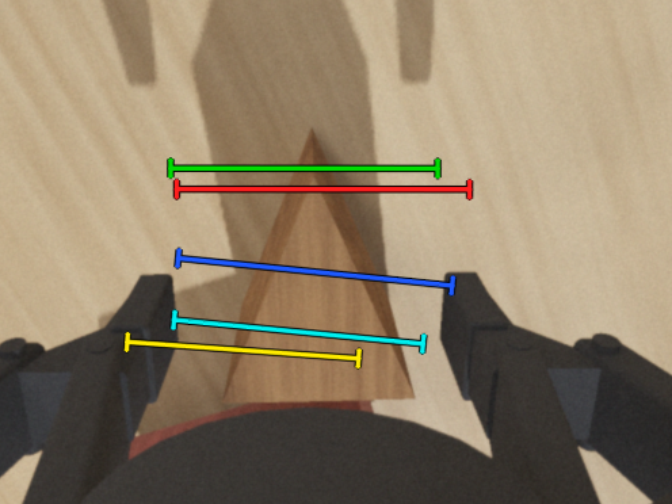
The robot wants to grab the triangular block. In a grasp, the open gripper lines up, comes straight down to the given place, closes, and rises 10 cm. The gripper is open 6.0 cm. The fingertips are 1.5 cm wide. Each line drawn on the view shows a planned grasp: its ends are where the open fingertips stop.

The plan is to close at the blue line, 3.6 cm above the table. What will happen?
It's held firmly, and lifts cleanly.
